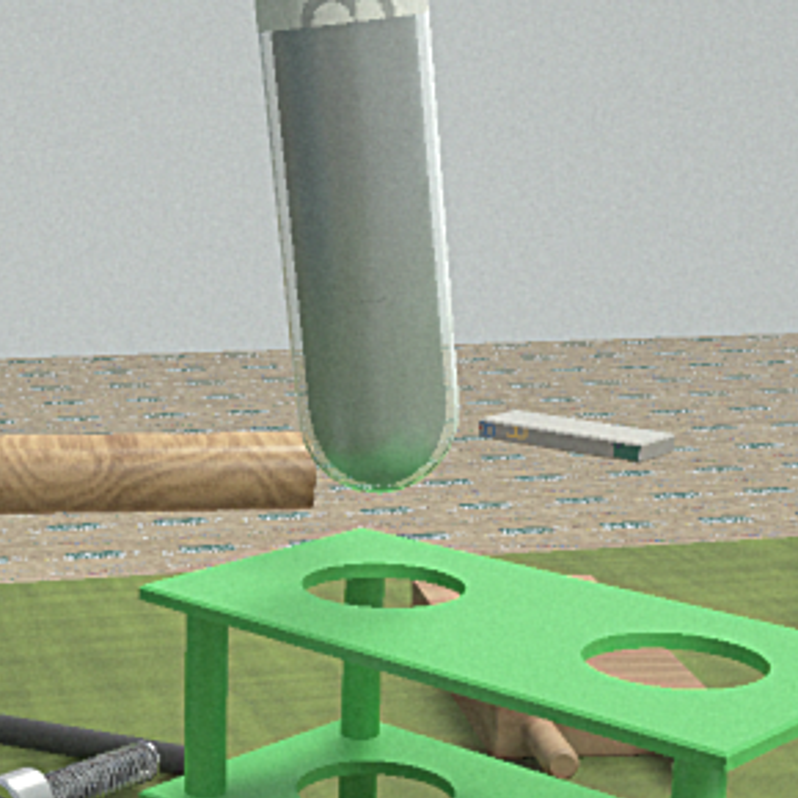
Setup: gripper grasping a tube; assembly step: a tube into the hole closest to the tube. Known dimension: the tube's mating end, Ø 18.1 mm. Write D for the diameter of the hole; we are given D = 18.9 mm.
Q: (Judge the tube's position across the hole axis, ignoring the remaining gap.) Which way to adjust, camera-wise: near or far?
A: Near.
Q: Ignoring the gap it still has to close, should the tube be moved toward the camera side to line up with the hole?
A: Yes
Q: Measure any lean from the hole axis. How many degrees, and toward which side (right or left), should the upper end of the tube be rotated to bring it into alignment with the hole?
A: 7° to the right
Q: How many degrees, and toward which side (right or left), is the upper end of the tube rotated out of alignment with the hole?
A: 7° to the left
